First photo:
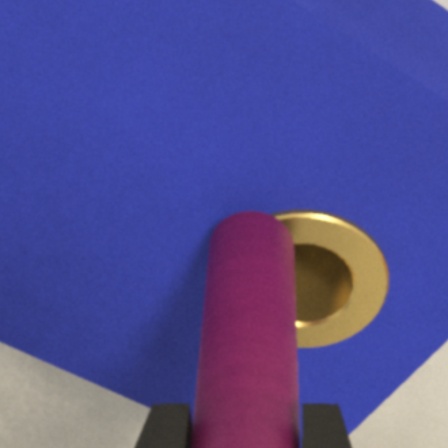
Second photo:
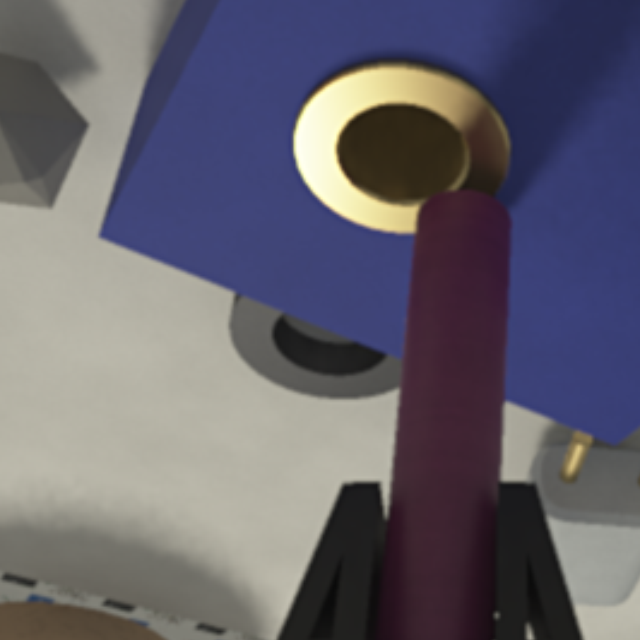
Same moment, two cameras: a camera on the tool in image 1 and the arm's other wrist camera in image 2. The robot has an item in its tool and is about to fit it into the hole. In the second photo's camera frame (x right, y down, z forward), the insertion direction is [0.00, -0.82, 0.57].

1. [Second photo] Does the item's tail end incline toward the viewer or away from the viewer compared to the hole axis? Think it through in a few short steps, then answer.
Leading end at (463, 222)
50 mm back along its center line: (440, 561)
If it were straight, that would be at (452, 543)
The difference has a component of 21.1 px away from the viewer
At about 4.21 px/mm, that's 21.1 / 4.21 = 5.0 mm
Its tail end leans asin(5.0 / 50) = 6° that way, so its leading end points toward the viewer
Answer: away
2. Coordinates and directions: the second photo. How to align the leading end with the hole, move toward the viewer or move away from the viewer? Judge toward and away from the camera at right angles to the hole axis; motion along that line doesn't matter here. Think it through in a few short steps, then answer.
The second photo: leading end at (463, 222), hole at (402, 156)
The first photo: leading end at (251, 248), hole at (302, 286)
Let g be the gap along the axis, d the offset away from the second photo's camera, and s the offset to the right in the second photo
s ≈ 8.7 mm
In the second photo it looks 7.8 mm out along the axis: 0.66 g + 0.75 d - 0.03 s = 7.8
In the first photo it looks -5.8 mm out along the axis: 0.64 g - 0.77 d - 0.06 s = -5.8
Solving: g = 2.3 mm, d = 8.7 mm
Answer: toward
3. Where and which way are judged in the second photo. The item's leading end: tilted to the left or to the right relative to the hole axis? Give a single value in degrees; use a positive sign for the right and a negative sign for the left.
1
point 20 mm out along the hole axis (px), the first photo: (301, 371)
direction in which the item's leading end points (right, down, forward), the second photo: [0.03, -0.87, 0.49]
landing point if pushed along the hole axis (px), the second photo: (464, 210)
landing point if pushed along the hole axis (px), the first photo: (252, 239)
